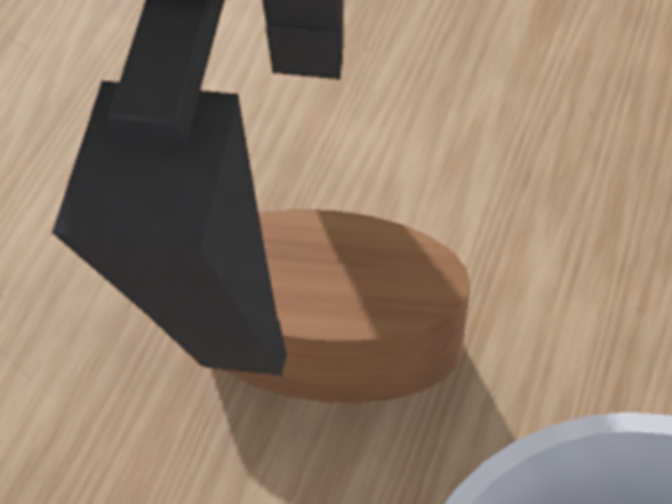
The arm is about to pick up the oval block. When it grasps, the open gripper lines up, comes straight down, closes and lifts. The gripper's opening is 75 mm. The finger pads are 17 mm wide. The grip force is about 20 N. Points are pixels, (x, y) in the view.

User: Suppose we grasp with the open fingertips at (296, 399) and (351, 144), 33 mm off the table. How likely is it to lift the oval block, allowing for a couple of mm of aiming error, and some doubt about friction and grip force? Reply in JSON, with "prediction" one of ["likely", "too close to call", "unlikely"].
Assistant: {"prediction": "too close to call"}
